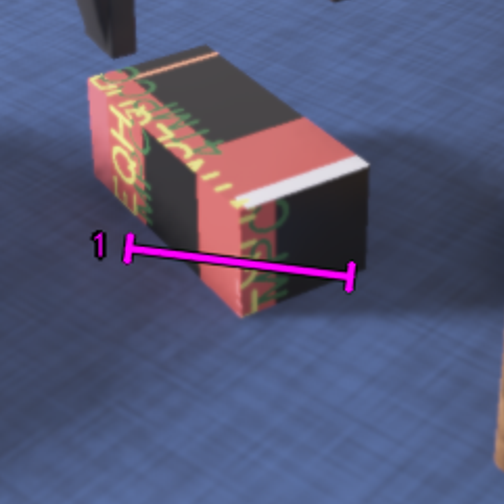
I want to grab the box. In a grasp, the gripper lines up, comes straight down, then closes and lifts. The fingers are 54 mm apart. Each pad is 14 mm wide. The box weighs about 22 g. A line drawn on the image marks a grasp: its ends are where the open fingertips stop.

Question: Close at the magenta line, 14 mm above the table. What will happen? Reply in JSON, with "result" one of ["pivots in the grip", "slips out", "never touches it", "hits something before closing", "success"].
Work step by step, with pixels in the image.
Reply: Open fingertips: (128, 248) and (350, 276)
Way in: clear.
The fingers overlap it by 17 mm from their tips.
They meet a corner or a slope.
That's too steep for friction to hold.
Answer: {"result": "slips out"}
